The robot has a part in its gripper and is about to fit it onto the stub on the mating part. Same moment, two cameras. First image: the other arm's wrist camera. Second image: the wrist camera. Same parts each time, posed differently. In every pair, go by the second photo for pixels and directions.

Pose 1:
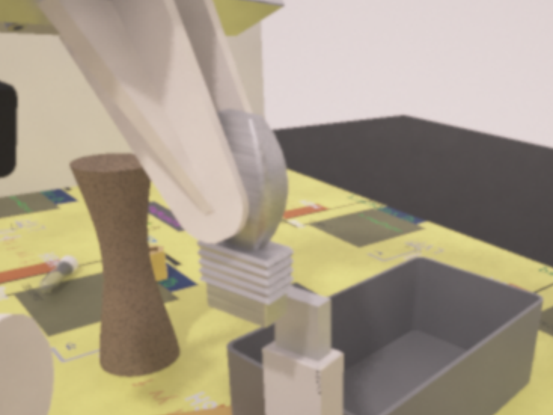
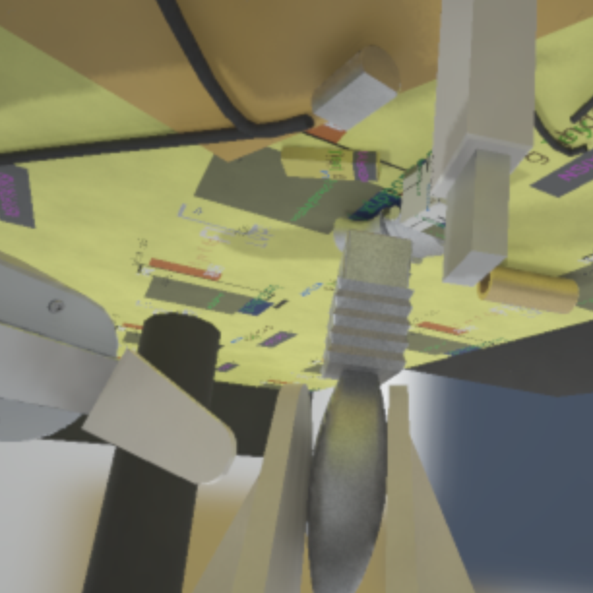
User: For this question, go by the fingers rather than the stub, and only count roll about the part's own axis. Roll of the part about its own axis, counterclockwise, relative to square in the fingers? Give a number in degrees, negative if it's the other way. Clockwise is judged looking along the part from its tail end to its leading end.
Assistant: -9
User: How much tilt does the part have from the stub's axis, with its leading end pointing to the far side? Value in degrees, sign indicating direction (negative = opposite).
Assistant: -3
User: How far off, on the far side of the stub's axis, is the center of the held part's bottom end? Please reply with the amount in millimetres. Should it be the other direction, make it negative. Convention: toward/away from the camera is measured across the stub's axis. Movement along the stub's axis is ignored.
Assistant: -9.6
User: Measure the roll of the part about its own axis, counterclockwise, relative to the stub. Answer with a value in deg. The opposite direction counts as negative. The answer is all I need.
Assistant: 3
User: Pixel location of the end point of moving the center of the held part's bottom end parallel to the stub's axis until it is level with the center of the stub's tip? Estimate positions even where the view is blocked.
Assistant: (373, 244)

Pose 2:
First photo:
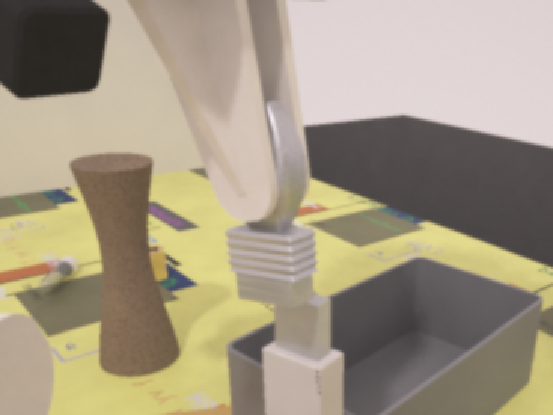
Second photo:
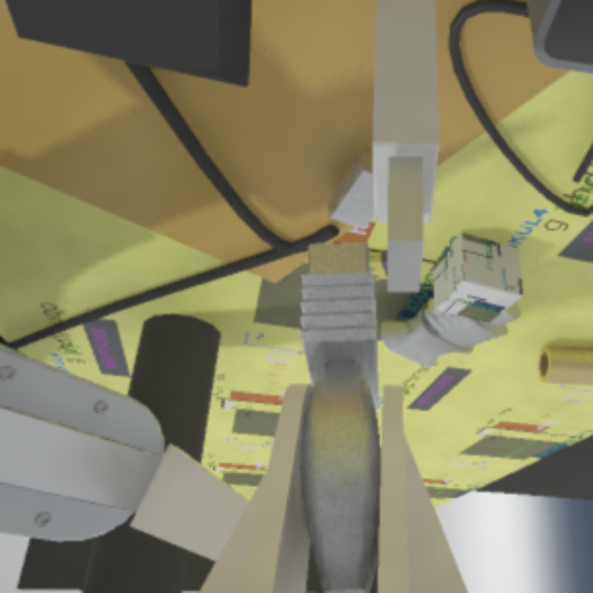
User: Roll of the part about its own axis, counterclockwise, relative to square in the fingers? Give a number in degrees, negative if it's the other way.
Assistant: 0
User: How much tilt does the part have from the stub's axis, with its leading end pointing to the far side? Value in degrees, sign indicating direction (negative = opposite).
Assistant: 7
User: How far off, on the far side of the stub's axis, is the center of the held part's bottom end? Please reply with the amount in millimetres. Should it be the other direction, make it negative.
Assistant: -0.1
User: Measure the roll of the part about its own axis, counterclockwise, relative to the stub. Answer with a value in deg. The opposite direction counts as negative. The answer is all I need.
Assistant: 0
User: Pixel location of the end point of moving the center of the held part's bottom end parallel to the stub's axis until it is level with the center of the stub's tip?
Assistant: (343, 265)

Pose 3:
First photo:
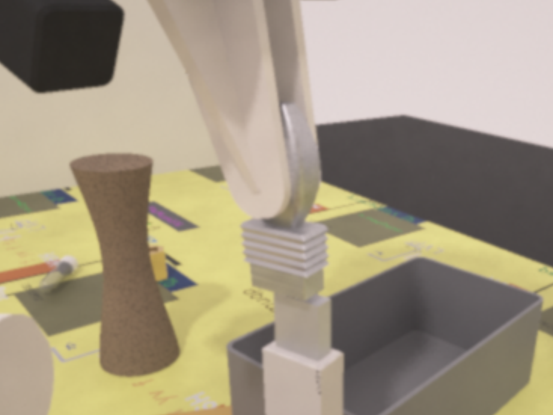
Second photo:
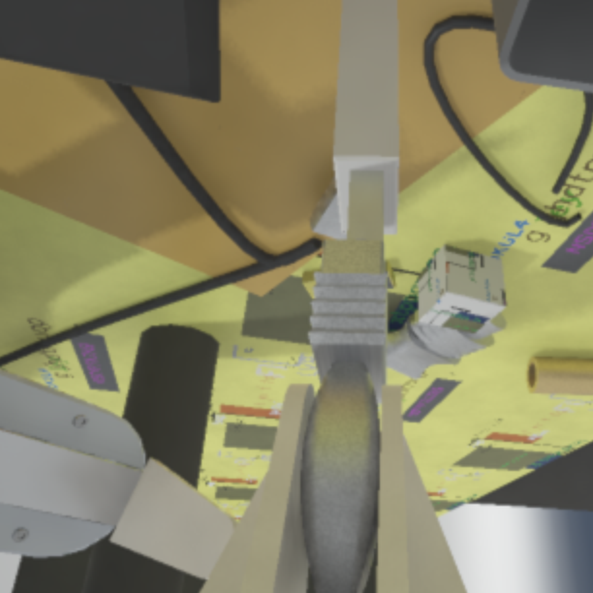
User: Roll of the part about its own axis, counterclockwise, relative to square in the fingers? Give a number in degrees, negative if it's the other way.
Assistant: 0
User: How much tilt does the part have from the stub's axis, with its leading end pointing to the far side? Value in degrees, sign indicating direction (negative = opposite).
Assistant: 2
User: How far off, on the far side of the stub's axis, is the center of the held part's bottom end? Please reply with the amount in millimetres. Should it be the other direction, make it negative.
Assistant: -4.3
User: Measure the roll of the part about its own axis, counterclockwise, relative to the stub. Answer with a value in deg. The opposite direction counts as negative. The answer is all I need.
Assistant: 0
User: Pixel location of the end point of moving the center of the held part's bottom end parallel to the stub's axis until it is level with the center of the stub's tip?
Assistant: (356, 266)

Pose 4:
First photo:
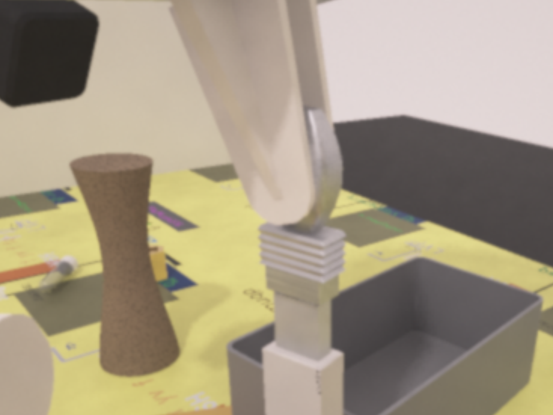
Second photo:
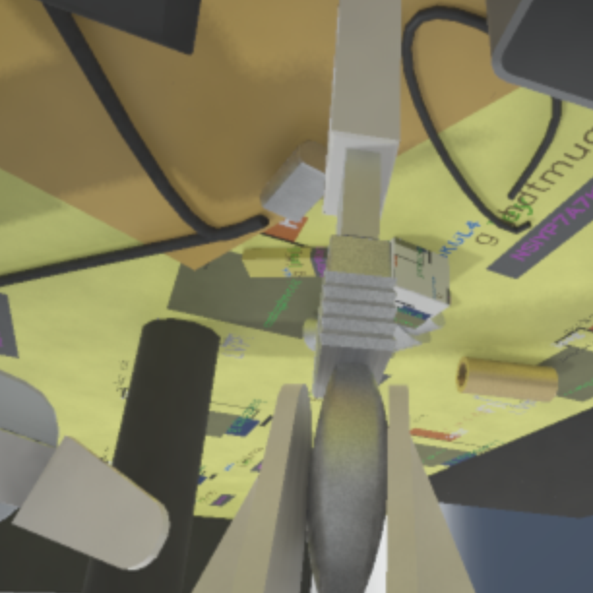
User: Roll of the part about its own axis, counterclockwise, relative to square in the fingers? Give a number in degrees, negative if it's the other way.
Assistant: -10
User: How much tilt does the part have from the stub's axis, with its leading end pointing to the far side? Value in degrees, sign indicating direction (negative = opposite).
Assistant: 0
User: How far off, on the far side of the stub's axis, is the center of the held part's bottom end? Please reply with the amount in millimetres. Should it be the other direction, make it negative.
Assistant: 0.2
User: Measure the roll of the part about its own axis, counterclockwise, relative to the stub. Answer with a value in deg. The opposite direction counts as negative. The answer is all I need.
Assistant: 0
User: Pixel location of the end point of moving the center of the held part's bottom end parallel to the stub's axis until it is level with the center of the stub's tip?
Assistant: (354, 265)
